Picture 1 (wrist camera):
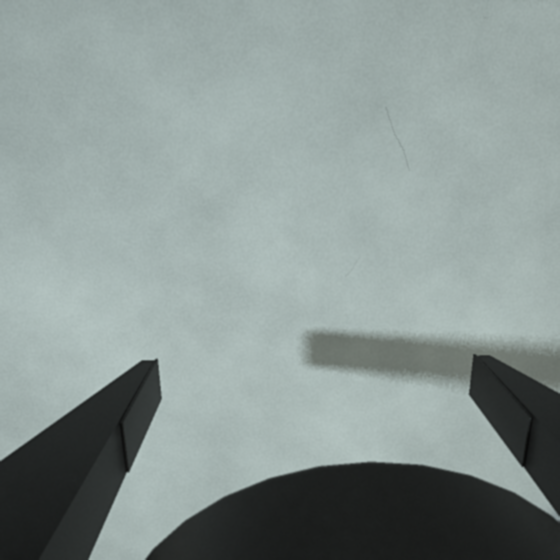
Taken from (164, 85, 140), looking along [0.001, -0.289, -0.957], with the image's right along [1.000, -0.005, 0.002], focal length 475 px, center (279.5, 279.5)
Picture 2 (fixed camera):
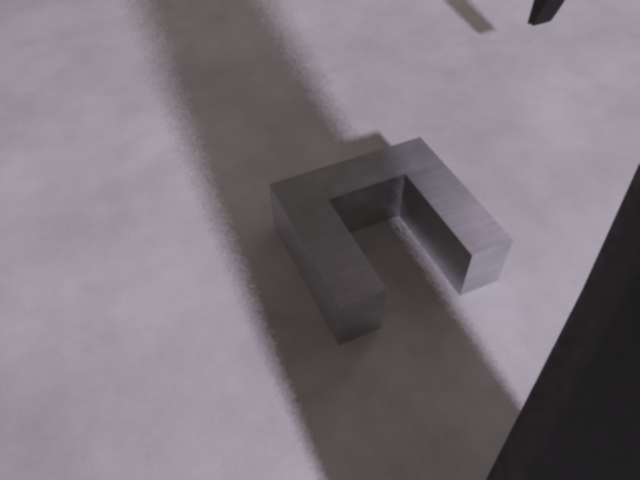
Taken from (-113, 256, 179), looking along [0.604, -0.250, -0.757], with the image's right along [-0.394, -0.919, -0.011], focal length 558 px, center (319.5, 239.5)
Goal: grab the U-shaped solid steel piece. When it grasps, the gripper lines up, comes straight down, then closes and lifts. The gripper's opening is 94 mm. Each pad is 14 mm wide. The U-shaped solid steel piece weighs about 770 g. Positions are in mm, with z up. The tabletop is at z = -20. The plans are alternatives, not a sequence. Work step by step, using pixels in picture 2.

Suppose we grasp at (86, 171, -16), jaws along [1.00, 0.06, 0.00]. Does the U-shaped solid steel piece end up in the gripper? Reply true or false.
Open fingertips: (286, 119) and (369, 228)
Their height above the table: 4 mm
Way in: clear.
The fingers overlap it by 23 mm from their tips.
Width at the pads: 19 mm
Once gripped, the pads press on it head-on.
Weight: about 770 g
Center of mass: (377, 223), 21 mm horizontally from the middle of where it's gripped
The pads can hold that.
Answer: true

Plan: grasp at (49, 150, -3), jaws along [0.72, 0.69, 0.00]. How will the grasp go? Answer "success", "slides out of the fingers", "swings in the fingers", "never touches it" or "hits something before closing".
Open fingertips: (304, 159) and (496, 212)
Their height above the table: 17 mm
Way in: clear.
The fingers overlap it by 11 mm from their tips.
They meet a corner or a slope.
That's too steep for friction to hold.
Answer: slides out of the fingers

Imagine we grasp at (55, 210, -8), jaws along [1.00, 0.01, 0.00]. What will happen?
Open fingertips: (239, 159) and (312, 299)
Their height above the table: 12 mm
Way in: a finger hits the U-shaped solid steel piece at (328, 272).
Answer: A finger hits the U-shaped solid steel piece on the way in.

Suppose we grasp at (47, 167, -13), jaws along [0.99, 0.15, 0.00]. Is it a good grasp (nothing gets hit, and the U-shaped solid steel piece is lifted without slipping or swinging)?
Open fingertips: (312, 157) and (427, 279)
Their height above the table: 7 mm
Way in: clear.
The fingers overlap it by 20 mm from their tips.
Width at the pads: 21 mm
Once gripped, the pads press on it about 5° from head-on.
Weight: about 770 g
Center of mass: (377, 223), 21 mm horizontally from the middle of where it's gripped
The pads can hold that.
Answer: Yes

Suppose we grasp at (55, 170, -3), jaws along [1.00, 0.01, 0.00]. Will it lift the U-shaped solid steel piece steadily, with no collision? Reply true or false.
Open fingertips: (312, 131) and (401, 261)
Their height above the table: 17 mm
Way in: clear.
The fingers overlap it by 11 mm from their tips.
Width at the pads: 19 mm
Once gripped, the pads press on it head-on.
Weight: about 770 g
Center of mass: (377, 223), 21 mm horizontally from the middle of where it's gripped
The pads can hold that.
Answer: true

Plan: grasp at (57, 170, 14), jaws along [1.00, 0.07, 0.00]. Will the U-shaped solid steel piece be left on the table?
Open fingertips: (305, 102) and (410, 226)
Their height above the table: 34 mm
Way in: clear.
Between the pads: nothing. They close 7 mm short of it.
Answer: Yes

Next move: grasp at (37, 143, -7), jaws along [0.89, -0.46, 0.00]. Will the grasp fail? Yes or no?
Open fingertips: (425, 284) and (415, 138)
Their height above the table: 13 mm
Way in: clear.
The fingers overlap it by 14 mm from their tips.
Width at the pads: 56 mm
Once gripped, the pads press on it about 20° from head-on.
Weight: about 770 g
Center of mass: (377, 223), 29 mm horizontally from the middle of where it's gripped
The pads can hold that.
Answer: No
